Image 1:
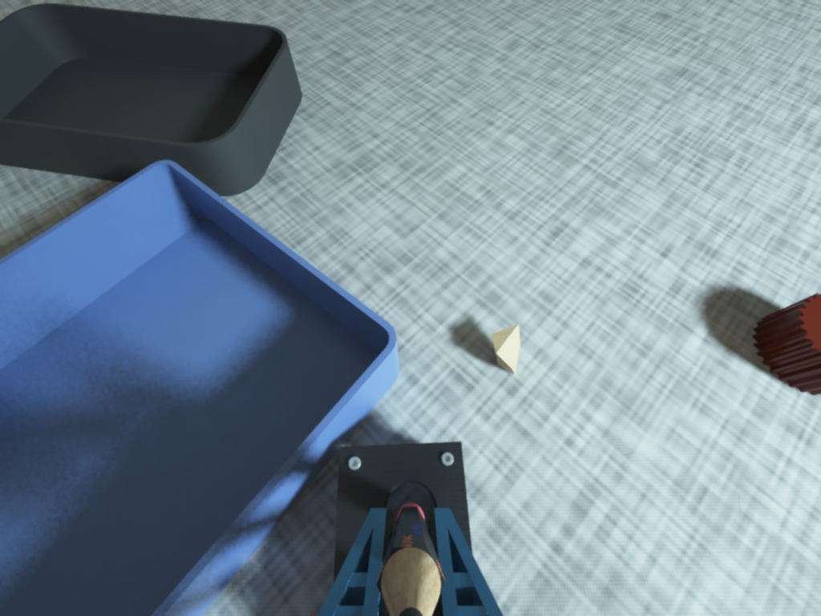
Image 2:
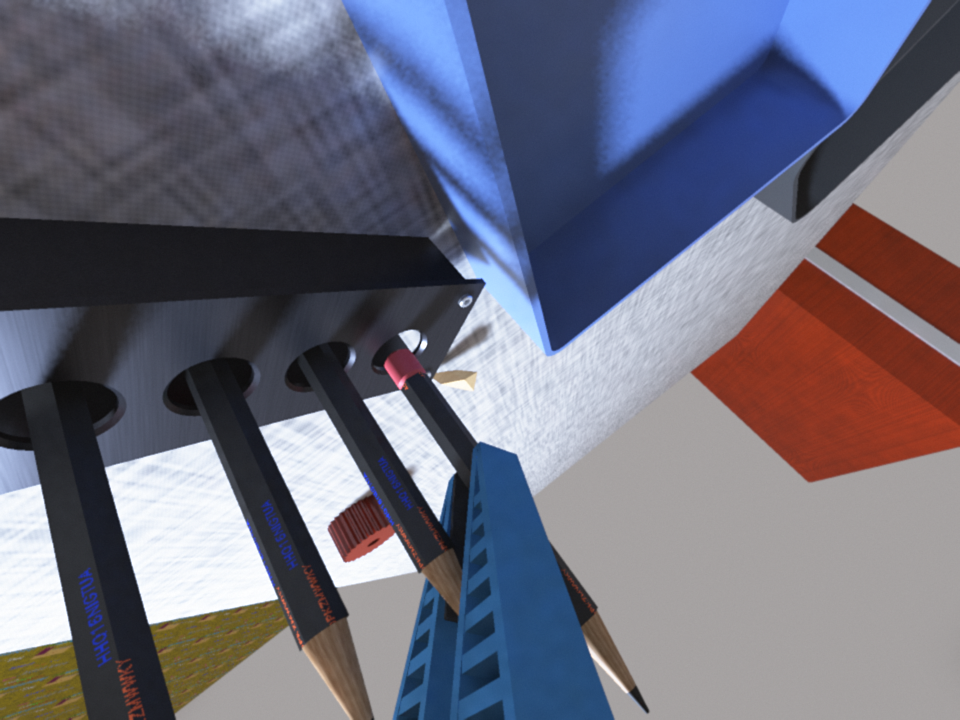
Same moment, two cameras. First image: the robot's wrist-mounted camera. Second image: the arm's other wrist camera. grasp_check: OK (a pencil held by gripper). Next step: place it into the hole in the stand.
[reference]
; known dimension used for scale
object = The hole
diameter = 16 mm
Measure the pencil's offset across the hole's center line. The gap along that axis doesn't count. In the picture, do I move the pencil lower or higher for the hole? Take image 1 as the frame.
Move it higher in the picture.
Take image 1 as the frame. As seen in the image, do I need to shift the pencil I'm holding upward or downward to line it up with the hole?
upward
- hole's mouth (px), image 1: (410, 510)
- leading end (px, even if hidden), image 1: (410, 517)
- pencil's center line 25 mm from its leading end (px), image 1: (410, 527)
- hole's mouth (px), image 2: (399, 353)
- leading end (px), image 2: (396, 357)
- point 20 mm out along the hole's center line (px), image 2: (438, 406)
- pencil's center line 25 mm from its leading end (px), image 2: (445, 426)
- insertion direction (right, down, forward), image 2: [-0.58, -0.71, 0.40]
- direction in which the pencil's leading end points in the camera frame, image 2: [-0.58, -0.71, 0.40]
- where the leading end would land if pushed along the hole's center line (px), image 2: (394, 354)
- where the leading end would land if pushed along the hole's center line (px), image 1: (410, 516)
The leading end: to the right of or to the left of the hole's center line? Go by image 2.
left
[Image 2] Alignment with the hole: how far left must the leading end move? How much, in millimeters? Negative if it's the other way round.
-1
